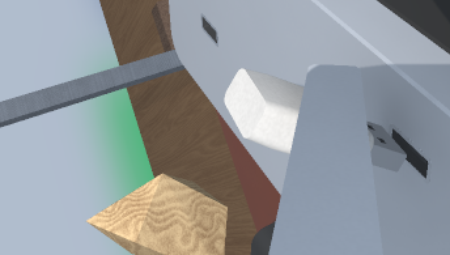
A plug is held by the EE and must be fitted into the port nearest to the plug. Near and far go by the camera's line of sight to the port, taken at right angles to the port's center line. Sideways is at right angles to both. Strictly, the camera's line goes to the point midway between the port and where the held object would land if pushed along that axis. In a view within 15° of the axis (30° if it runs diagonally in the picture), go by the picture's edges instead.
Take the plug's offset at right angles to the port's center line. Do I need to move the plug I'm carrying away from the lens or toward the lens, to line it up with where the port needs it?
I need to move it toward the lens.
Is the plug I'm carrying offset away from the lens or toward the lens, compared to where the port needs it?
It's offset away from the lens.
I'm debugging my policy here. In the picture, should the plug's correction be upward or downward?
Downward
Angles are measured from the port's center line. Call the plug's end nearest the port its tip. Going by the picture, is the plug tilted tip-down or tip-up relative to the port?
tip-down
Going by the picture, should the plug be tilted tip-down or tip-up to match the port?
tip-up
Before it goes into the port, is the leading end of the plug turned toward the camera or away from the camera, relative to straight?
away
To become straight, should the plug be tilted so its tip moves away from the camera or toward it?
It should be tilted so its tip moves toward the camera.
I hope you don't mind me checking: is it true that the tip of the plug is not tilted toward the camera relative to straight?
Yes
